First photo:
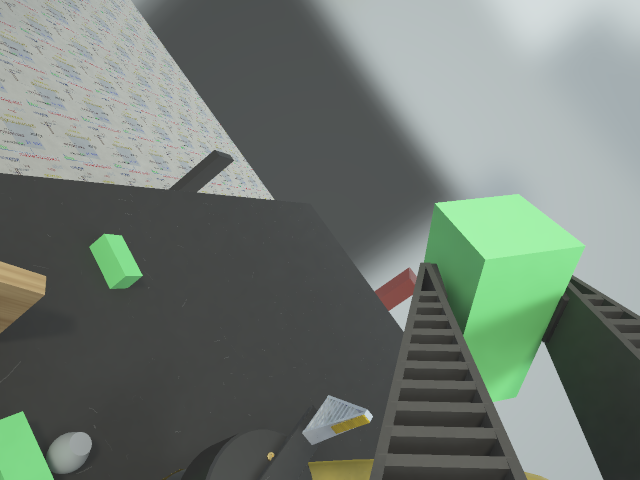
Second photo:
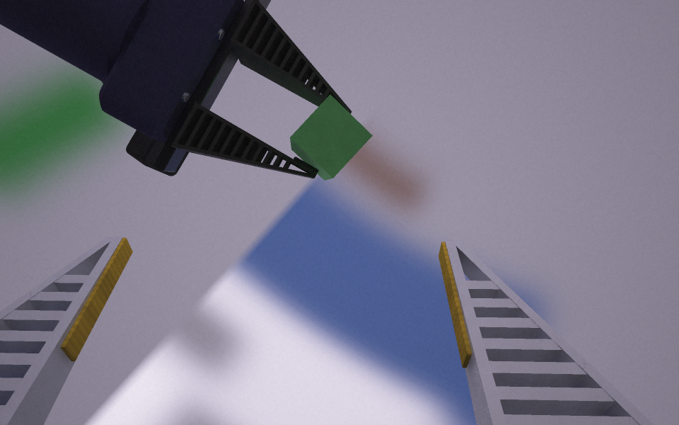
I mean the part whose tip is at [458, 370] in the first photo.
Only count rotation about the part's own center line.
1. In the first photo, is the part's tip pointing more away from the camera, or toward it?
away
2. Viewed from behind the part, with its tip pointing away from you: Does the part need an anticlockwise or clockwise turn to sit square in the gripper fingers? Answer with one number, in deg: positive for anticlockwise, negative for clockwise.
-14
